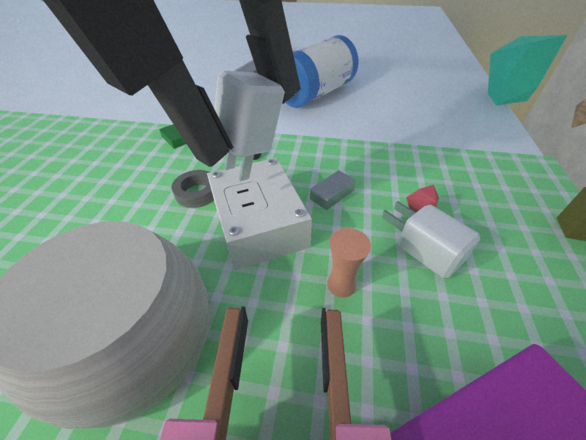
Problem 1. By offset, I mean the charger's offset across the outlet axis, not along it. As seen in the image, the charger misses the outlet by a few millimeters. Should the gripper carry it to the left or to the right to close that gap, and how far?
To the right, 3 mm
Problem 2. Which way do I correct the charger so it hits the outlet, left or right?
right
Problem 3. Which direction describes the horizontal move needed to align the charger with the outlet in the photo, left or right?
Right
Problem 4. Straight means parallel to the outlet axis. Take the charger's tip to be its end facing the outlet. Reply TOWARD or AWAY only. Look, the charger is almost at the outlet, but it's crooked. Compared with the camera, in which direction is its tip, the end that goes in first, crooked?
TOWARD
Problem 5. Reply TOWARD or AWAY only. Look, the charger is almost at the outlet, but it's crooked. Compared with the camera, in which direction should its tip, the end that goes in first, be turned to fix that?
AWAY
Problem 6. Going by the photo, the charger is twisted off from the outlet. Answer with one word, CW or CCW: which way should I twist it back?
CW
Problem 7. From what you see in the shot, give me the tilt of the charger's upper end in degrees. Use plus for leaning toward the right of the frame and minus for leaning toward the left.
17°
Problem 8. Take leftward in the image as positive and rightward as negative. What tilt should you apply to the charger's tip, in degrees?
-17°
